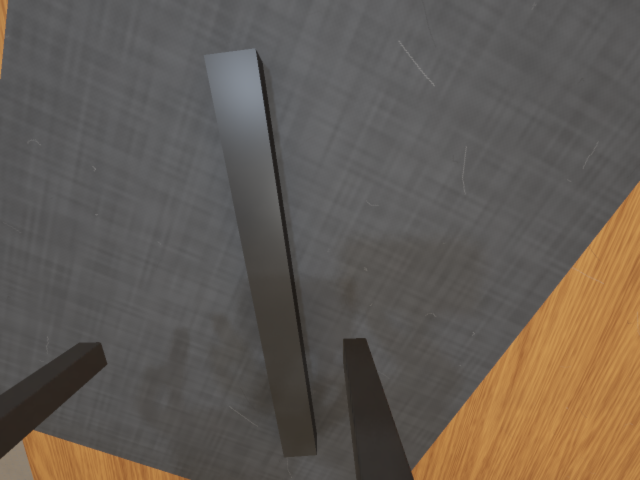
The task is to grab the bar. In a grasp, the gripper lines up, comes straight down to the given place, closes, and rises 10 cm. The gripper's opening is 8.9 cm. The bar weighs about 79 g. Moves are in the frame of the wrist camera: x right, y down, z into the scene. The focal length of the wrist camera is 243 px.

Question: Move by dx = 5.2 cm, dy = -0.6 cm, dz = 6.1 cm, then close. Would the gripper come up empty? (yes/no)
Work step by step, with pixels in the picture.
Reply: Open fingertips: (273, 298) and (416, 295)
Their height above the table: 0.8 cm
Way in: a finger hits the bar at (271, 309).
Answer: yes
